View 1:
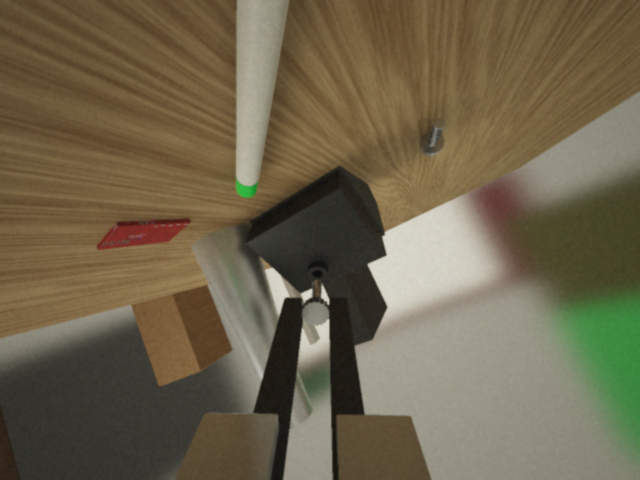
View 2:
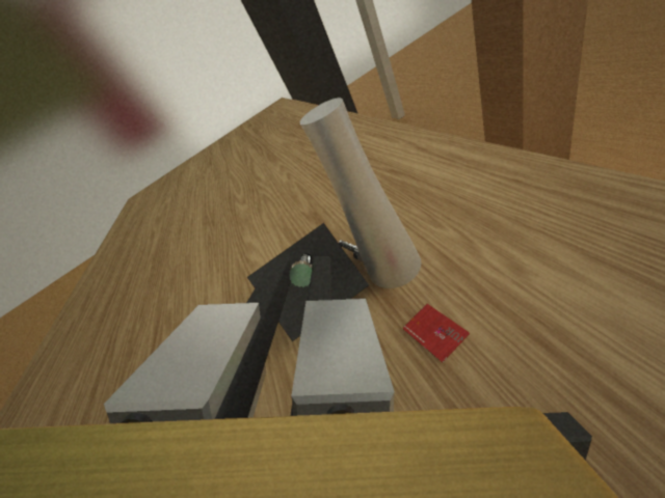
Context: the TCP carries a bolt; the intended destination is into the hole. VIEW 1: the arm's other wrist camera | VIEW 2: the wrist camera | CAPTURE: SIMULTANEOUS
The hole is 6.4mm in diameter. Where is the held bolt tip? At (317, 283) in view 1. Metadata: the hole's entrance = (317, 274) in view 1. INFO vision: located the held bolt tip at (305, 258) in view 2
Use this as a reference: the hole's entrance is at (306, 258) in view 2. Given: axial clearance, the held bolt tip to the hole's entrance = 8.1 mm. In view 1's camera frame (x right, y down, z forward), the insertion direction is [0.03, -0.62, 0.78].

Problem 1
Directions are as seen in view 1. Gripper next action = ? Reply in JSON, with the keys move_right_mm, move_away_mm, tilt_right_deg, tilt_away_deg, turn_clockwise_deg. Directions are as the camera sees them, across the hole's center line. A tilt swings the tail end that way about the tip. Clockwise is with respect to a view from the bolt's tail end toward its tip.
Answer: {"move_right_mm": -0.1, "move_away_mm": 0.0, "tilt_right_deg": 0, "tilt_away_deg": 19, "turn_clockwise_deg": 0}
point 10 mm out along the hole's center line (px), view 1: (317, 286)
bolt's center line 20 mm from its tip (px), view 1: (316, 301)
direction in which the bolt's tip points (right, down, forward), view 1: [0.02, -0.33, 0.94]
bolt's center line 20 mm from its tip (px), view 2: (303, 268)
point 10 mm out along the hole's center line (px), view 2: (305, 258)
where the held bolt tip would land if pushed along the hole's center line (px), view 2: (306, 258)
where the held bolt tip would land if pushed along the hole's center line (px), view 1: (317, 274)

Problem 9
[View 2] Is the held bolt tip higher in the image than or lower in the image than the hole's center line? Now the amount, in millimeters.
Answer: 0.0 mm
